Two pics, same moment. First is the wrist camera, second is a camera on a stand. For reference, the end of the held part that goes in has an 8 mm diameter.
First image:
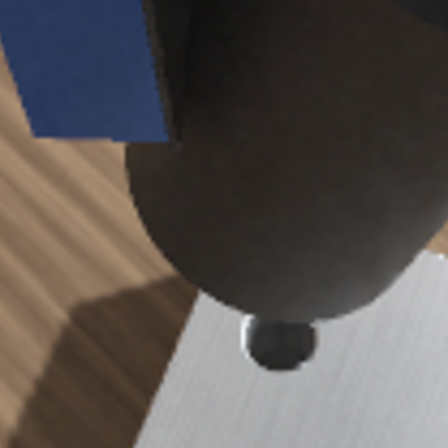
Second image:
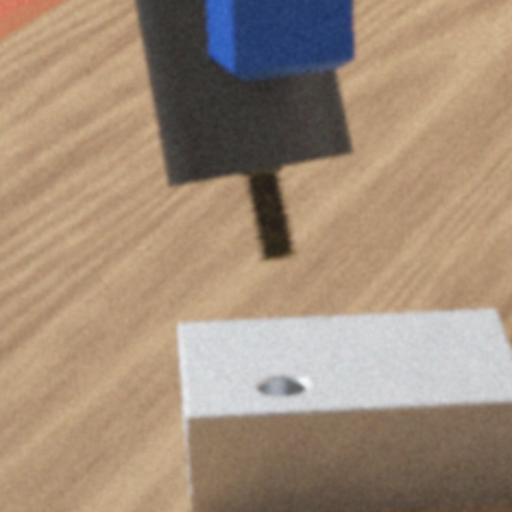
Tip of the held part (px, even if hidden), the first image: [234, 237]
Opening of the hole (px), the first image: [279, 335]
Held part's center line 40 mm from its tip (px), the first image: [355, 59]
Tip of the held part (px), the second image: [279, 259]
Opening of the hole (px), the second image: [282, 385]
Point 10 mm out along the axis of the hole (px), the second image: [280, 336]
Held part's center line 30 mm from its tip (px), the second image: [246, 93]
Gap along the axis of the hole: 26.8 mm
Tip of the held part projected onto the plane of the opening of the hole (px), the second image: [284, 395]
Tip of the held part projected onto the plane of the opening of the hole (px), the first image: [245, 323]
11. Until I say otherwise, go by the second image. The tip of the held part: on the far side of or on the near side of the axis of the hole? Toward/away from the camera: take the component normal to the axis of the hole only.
Near side
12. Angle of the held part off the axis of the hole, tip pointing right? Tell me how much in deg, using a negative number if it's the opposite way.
9
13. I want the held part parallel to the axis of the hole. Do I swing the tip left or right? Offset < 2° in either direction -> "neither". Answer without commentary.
Left
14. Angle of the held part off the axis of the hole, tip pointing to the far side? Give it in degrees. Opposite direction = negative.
-18
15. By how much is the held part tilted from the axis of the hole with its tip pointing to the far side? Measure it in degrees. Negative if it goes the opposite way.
-18
